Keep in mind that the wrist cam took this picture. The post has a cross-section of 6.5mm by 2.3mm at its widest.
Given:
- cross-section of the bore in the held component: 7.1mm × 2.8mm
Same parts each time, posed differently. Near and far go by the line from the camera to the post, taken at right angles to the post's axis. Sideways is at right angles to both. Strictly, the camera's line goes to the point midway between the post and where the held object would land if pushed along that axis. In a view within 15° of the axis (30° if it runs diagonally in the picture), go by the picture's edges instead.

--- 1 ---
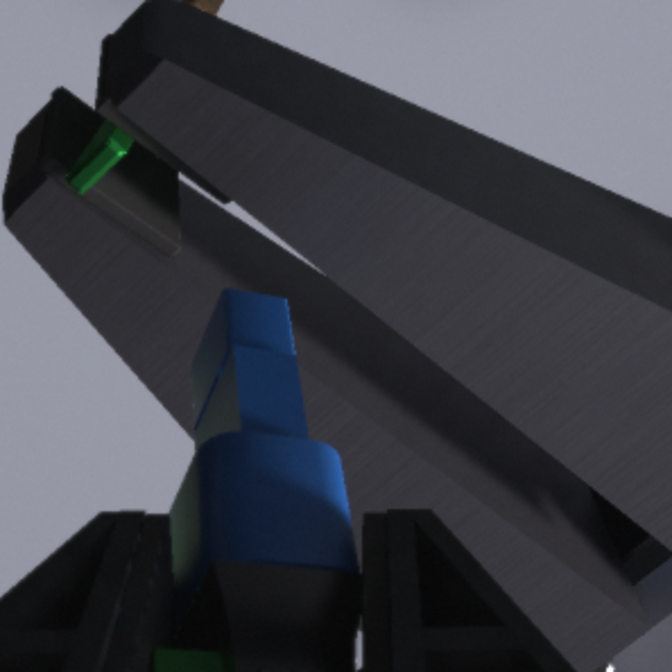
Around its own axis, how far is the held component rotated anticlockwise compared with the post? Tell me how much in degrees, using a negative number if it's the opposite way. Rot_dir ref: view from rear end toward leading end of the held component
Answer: 26

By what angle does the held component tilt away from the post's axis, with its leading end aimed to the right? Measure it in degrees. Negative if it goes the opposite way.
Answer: -14

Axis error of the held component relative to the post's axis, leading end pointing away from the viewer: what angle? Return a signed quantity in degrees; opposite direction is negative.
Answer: -10

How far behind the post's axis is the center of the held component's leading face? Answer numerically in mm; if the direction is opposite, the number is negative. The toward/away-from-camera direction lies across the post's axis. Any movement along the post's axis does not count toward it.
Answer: 8.7

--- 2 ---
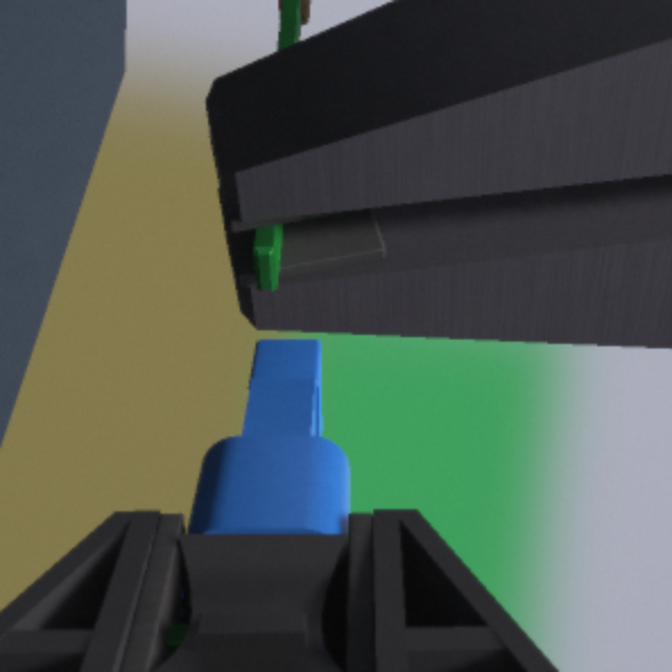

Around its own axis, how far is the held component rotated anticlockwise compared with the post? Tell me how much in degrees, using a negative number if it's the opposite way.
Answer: 0

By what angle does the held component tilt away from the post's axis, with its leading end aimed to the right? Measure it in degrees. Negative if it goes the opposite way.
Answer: 2

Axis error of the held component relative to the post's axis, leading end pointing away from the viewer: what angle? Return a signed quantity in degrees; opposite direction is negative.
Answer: 20

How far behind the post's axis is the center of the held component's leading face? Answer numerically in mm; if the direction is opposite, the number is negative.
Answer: 2.3

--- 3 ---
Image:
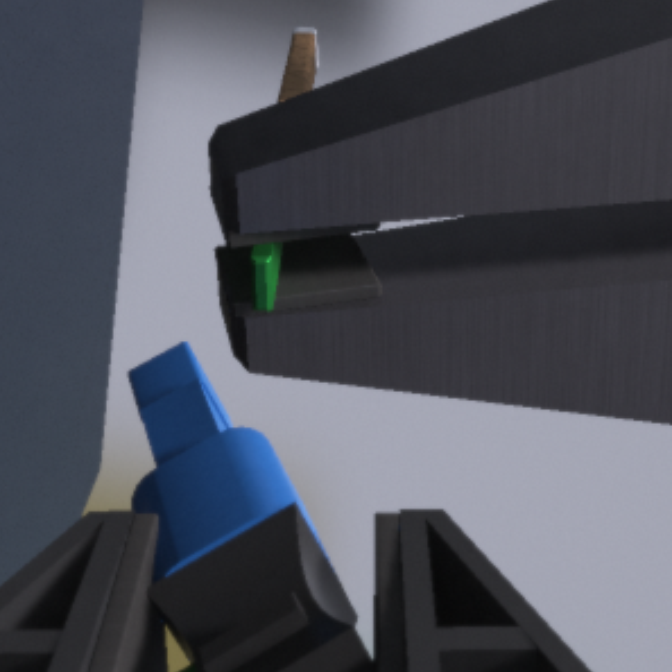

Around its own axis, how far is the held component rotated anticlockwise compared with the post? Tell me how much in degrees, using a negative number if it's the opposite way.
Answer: 22

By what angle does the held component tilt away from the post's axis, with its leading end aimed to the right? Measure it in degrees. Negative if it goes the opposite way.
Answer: -18

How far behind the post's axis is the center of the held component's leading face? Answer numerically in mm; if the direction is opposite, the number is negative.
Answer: 7.3
